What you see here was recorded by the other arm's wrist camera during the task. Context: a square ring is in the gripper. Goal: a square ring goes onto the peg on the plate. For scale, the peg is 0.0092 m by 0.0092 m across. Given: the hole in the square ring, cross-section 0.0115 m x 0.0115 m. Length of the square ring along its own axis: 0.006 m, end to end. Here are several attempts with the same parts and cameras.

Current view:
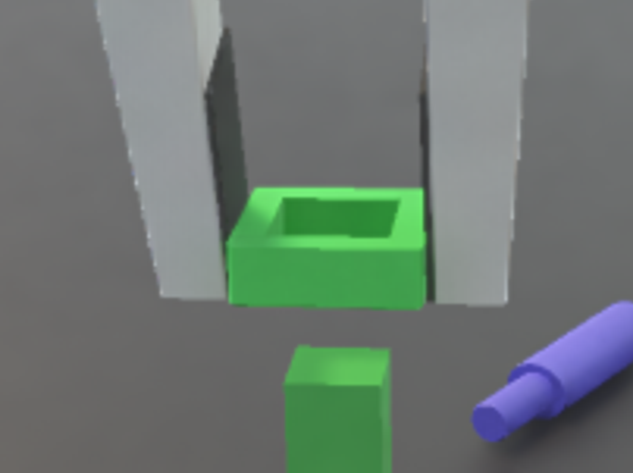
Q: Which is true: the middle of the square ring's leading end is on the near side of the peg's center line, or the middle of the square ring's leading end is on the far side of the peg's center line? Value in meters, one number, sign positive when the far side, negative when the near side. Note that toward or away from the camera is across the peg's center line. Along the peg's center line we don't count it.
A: 0.0000

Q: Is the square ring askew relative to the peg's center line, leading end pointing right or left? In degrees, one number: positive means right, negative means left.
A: 0

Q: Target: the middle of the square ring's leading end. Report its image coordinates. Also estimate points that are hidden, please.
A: (335, 275)

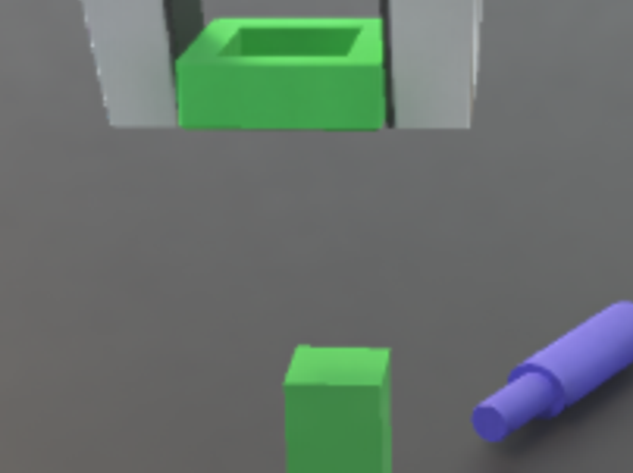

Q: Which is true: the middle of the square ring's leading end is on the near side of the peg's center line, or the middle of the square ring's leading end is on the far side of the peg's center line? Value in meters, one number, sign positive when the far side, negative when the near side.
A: -0.0027

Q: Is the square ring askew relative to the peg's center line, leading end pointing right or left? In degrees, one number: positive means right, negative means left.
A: 0

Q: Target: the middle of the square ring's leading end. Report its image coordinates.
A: (293, 104)

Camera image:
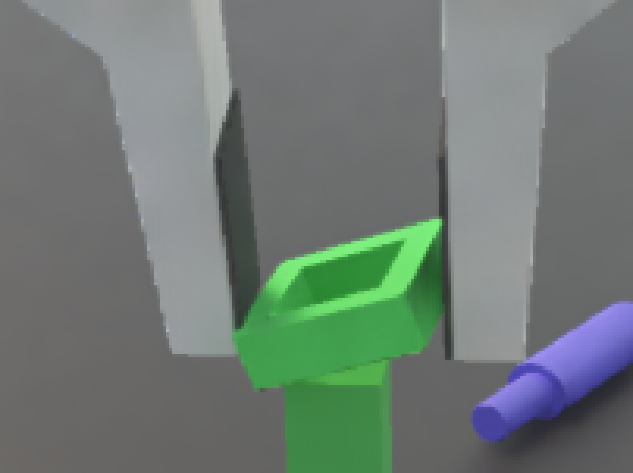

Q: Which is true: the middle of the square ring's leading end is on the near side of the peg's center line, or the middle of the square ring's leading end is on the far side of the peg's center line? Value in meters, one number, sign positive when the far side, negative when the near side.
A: -0.0003

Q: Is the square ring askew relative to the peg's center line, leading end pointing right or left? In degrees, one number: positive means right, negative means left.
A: 20

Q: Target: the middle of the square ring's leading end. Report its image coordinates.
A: (361, 331)

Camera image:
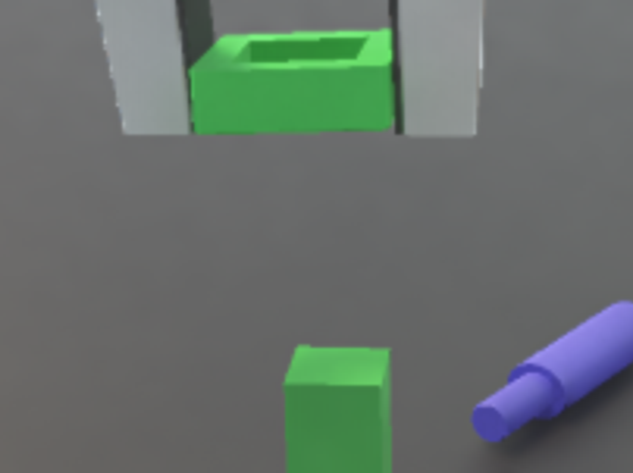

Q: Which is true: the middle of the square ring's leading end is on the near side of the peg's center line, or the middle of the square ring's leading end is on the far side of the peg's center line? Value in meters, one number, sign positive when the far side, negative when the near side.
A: 0.0021

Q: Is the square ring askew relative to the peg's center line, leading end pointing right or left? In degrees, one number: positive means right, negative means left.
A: 1

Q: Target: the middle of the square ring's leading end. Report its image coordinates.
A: (303, 112)

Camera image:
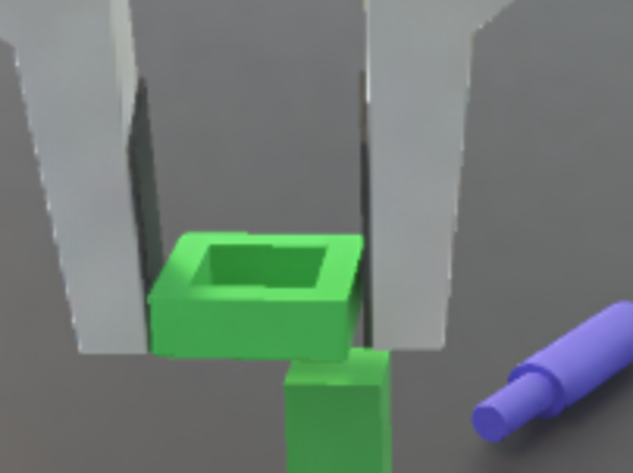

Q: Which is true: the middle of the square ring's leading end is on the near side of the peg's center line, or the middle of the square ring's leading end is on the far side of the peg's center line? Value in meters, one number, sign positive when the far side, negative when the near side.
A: -0.0045

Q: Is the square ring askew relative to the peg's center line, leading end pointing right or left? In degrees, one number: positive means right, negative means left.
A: 0

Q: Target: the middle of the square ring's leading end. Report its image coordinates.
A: (262, 324)

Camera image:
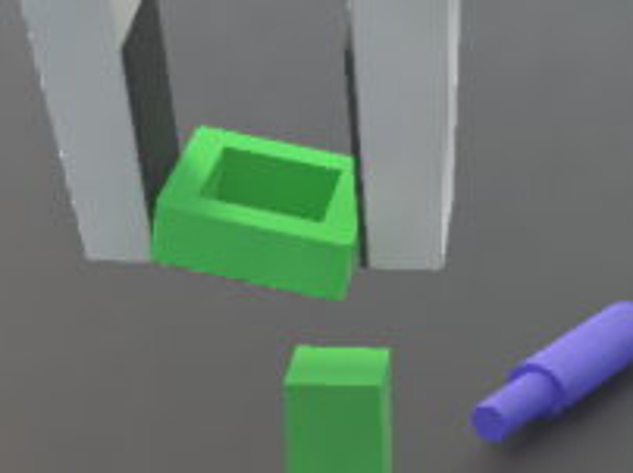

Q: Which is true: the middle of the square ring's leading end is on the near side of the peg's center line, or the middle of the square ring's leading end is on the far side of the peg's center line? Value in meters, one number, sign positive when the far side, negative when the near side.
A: -0.0027

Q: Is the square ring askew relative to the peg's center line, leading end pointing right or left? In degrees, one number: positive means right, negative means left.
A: -10

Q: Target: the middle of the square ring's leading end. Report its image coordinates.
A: (262, 239)

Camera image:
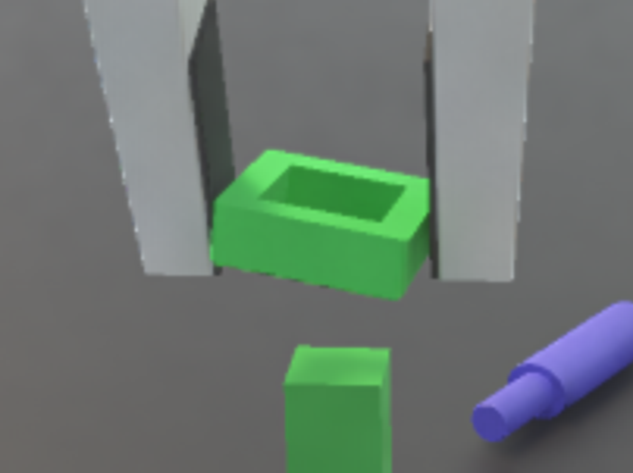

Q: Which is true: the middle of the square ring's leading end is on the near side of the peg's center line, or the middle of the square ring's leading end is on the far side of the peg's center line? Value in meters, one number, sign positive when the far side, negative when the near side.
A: -0.0033

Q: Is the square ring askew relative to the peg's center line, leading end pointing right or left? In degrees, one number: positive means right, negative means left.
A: -8

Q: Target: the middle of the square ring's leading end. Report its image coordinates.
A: (326, 252)

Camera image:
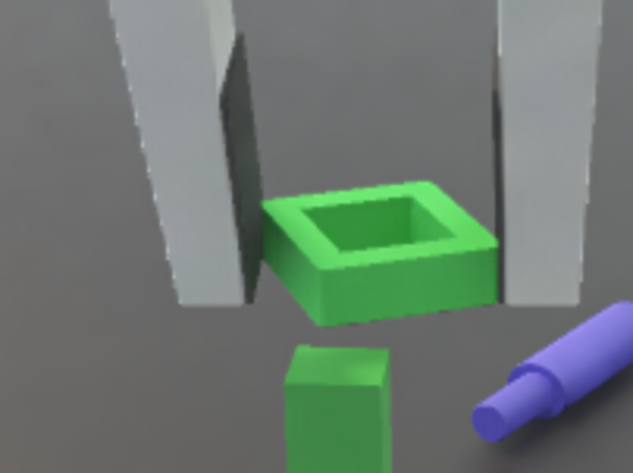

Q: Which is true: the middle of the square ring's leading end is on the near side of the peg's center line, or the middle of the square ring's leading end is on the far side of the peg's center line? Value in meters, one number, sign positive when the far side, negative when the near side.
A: 0.0004

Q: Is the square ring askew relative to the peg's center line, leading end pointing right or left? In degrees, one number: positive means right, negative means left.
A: -2

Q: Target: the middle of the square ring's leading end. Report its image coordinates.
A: (376, 280)
